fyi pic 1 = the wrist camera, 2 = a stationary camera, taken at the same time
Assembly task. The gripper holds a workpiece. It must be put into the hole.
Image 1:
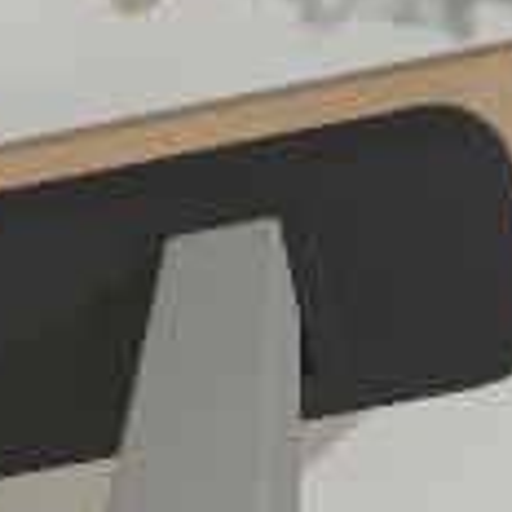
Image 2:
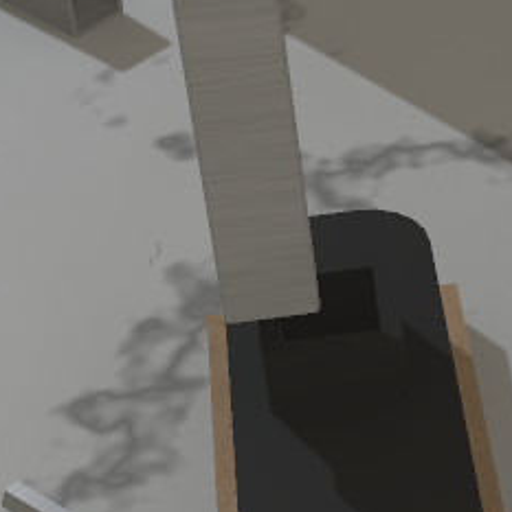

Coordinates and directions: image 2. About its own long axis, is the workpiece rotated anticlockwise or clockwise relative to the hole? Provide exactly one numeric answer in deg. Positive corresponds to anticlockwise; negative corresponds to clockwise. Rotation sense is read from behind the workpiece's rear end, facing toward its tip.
0.0
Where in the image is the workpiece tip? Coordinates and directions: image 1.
[233, 281]
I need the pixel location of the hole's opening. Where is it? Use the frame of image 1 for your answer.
[245, 332]
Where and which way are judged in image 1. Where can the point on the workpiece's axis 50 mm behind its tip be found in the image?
[217, 429]
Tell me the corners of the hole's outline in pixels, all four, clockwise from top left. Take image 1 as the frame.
[173, 287], [292, 264], [316, 376], [200, 398]
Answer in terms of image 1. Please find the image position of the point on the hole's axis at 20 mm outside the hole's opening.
[240, 387]
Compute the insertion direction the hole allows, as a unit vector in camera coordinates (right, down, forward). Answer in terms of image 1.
[0.02, -0.30, 0.95]
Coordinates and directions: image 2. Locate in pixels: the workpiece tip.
[270, 288]
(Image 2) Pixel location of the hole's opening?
[326, 303]
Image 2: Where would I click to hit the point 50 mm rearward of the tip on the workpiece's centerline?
[230, 20]
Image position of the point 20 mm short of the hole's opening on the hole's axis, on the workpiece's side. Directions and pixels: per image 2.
[313, 203]
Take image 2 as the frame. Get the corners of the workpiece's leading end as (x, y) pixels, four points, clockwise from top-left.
[220, 265], [313, 253], [320, 311], [224, 324]
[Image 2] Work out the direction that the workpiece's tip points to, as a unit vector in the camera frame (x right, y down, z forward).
[0.10, 0.83, 0.56]
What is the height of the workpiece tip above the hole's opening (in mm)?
4.3 mm
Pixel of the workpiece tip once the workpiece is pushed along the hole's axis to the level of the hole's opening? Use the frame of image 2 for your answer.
[273, 309]
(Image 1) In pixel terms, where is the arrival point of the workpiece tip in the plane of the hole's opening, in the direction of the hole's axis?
[234, 271]
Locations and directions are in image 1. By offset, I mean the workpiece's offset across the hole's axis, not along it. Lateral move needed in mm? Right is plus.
2.3 mm
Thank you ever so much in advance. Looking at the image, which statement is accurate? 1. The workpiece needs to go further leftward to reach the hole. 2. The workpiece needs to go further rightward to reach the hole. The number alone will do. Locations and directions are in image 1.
2
